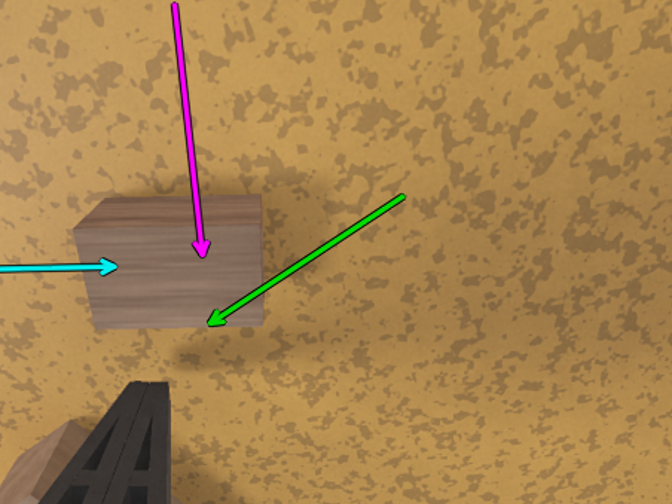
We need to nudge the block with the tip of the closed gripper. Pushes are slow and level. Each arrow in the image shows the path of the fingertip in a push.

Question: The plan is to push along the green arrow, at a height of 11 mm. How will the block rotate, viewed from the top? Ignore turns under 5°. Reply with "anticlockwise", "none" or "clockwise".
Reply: clockwise
